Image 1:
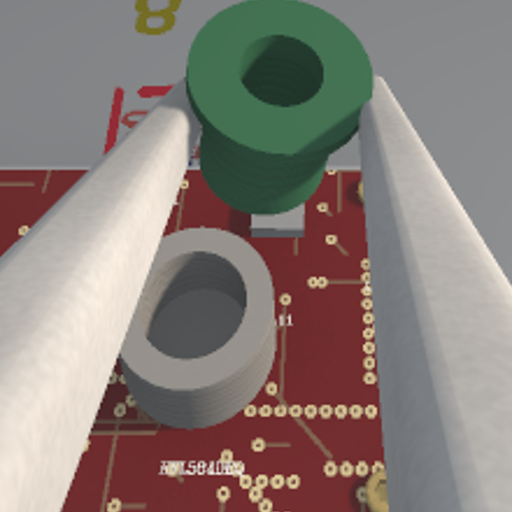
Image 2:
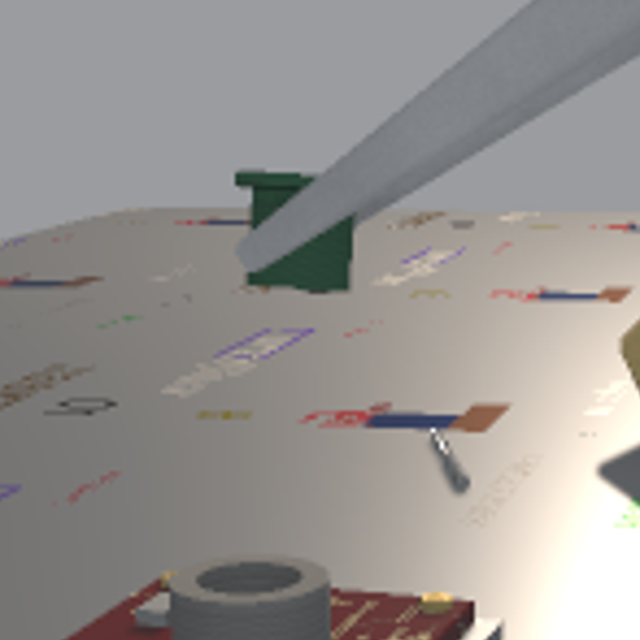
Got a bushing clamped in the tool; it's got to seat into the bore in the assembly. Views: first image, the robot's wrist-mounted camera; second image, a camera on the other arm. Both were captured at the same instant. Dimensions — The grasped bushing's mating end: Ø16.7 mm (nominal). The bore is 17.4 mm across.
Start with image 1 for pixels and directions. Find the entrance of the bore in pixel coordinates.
[193, 302]
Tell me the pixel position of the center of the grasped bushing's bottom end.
[262, 154]
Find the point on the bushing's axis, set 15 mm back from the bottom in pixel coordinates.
[278, 83]
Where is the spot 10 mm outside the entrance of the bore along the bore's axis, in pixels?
[188, 268]
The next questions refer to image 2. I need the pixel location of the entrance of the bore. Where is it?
[249, 577]
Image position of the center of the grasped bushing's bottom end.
[297, 288]
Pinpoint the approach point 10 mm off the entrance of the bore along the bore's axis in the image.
[246, 519]
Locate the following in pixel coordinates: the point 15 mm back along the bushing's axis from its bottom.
[304, 195]
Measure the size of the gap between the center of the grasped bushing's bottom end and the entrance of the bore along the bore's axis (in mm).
45.5 mm
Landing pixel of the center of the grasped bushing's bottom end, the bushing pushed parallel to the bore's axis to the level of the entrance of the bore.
[307, 557]
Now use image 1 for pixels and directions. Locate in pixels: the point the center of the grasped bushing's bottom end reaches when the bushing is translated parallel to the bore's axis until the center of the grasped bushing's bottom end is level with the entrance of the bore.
[274, 333]
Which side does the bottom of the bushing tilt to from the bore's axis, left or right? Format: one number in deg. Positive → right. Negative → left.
-9
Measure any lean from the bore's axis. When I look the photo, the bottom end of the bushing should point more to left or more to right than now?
right
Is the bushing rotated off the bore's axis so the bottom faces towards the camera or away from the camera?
away
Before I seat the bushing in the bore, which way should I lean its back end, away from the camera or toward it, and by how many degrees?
Away from the camera, by 4 degrees.
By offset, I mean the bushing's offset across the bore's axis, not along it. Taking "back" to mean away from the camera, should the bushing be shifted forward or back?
back
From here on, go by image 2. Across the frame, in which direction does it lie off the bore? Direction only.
right
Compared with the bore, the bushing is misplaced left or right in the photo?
Right
